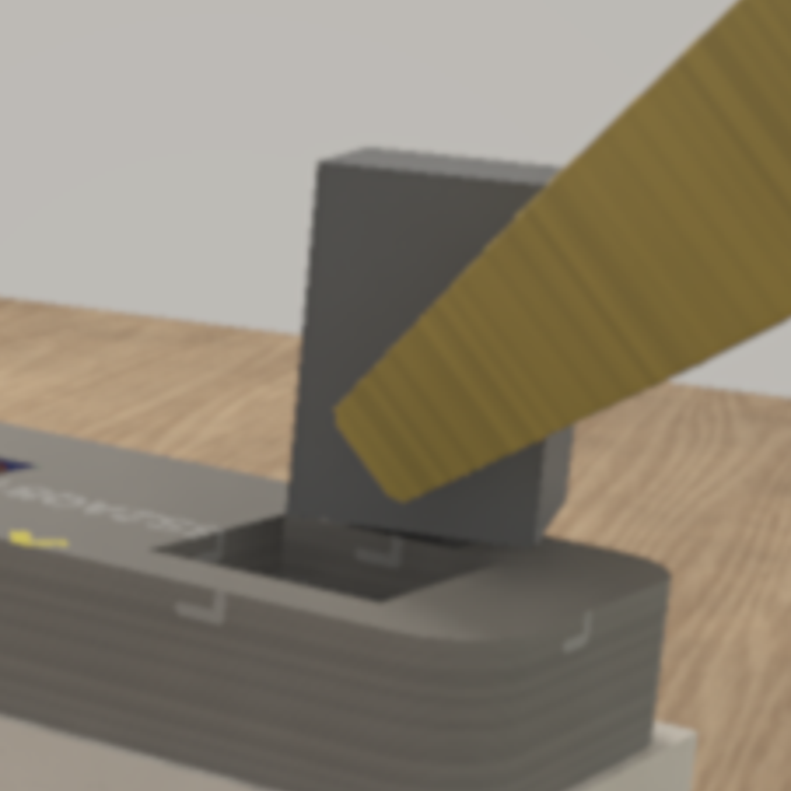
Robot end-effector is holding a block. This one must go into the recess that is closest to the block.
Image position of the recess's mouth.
(329, 555)
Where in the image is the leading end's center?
(430, 508)
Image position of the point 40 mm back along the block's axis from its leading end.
(460, 205)
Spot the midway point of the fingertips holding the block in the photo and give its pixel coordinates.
(392, 435)
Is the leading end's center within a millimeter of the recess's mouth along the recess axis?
no
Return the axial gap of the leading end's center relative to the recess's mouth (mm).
3.4 mm
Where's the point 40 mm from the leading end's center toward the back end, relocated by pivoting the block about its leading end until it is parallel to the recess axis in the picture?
(460, 205)
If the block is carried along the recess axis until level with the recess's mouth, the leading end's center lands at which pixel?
(428, 533)
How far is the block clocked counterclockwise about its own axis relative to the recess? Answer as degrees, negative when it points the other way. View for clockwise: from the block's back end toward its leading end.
18
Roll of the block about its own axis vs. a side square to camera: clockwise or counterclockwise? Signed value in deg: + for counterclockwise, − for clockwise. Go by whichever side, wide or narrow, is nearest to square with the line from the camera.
-9
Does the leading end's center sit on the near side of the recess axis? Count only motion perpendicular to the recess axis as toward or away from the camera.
no
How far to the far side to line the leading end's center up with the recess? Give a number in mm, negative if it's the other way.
-18.3
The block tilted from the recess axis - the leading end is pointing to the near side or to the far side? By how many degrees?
0°
